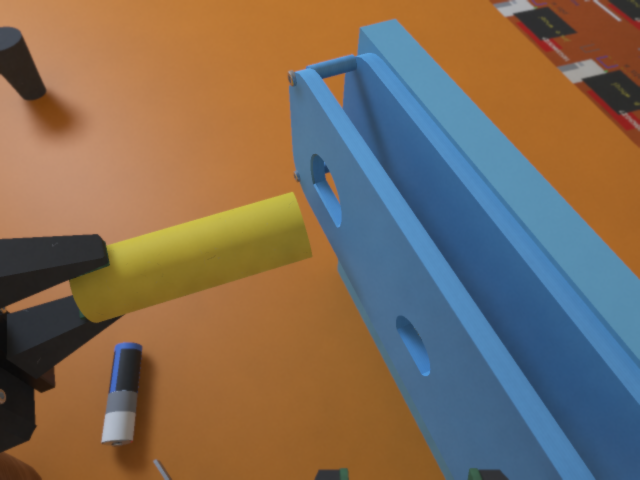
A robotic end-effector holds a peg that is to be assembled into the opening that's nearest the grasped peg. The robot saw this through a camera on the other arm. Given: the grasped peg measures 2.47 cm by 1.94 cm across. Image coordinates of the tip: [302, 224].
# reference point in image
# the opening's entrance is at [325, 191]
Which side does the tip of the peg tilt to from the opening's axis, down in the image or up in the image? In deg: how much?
down, 2.4°
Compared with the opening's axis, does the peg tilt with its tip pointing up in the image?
no
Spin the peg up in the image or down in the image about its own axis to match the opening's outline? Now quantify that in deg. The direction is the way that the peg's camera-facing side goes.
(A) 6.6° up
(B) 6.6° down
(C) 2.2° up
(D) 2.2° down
B
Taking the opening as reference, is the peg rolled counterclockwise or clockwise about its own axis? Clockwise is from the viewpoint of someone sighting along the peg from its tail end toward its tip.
counterclockwise
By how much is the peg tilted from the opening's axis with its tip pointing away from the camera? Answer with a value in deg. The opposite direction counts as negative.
-7.8
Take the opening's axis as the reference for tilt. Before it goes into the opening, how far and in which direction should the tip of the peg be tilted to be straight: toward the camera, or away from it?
7.8° away from the camera
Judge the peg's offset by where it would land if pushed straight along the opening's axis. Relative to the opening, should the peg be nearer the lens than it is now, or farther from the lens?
Nearer
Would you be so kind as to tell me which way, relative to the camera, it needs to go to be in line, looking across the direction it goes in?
Toward the camera
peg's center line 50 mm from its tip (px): [166, 265]
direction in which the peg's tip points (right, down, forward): [0.95, -0.29, 0.09]
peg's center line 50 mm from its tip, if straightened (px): [164, 272]
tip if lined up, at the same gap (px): [300, 199]
